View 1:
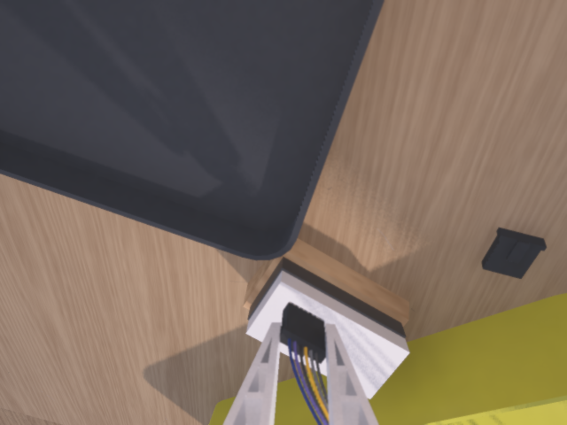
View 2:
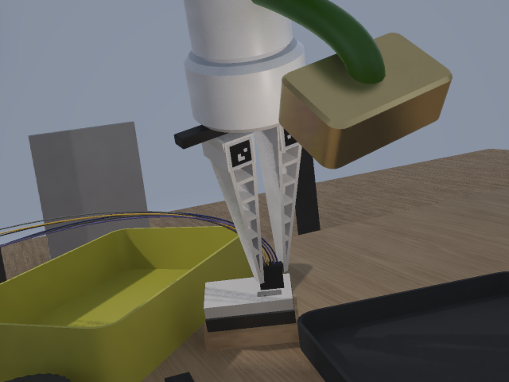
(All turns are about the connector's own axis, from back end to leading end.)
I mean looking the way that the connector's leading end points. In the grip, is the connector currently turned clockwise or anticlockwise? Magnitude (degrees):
30.7° clockwise
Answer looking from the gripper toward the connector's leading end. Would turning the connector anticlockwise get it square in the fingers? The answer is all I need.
yes
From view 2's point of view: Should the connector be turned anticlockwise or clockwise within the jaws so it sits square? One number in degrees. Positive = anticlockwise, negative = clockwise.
+30.7
